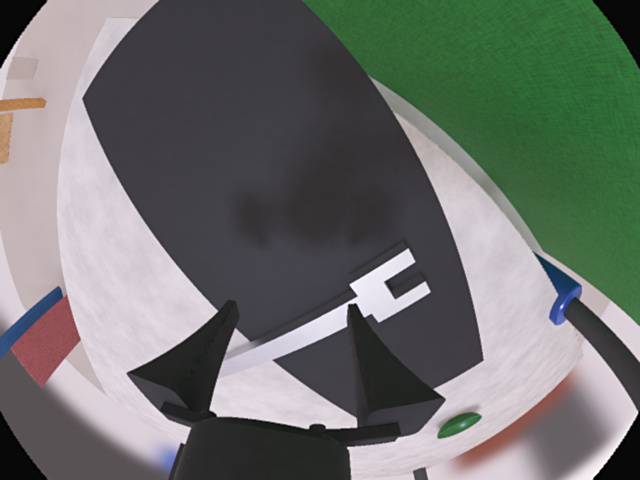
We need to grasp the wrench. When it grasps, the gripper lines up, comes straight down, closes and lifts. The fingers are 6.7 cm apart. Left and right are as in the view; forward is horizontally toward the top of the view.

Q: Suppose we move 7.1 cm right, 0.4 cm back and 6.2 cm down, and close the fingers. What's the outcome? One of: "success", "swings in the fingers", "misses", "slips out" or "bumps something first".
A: swings in the fingers

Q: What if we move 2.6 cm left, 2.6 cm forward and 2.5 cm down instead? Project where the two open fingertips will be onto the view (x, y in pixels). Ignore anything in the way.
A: (209, 252) and (304, 254)

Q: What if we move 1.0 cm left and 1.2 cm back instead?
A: (227, 321) and (329, 326)
